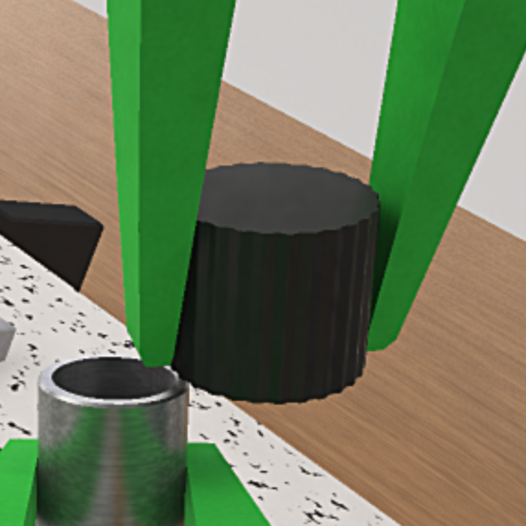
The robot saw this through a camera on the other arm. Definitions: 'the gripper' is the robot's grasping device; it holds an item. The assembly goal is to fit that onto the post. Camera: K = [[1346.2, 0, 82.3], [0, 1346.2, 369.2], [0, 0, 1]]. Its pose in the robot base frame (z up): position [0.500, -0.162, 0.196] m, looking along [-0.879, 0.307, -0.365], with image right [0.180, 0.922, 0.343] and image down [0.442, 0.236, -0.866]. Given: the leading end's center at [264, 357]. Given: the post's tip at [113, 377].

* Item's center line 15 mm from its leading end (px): [272, 232]
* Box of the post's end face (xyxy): [38, 352, 189, 405]
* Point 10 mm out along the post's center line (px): [115, 292]
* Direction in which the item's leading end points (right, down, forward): [0.01, 0.89, 0.46]
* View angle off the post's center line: 70°
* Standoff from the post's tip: 2.2 mm
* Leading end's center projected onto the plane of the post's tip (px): [263, 375]
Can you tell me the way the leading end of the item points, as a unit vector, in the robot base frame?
[-0.01, 0.36, -0.93]
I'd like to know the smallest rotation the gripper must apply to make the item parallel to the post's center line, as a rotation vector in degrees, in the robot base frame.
[-3, -6, -2]
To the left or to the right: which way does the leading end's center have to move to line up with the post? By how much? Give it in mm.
Left, 16.8 mm
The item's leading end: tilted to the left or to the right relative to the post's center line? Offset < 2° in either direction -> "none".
none
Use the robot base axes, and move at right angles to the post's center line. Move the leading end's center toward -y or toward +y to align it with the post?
-y
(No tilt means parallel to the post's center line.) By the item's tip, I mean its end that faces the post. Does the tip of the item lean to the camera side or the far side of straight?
It leans to the far side, by 7°.
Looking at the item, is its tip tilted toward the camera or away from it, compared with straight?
away
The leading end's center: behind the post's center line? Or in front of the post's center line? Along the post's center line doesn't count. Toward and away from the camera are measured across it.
Behind
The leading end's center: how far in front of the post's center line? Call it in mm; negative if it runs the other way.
-2.9
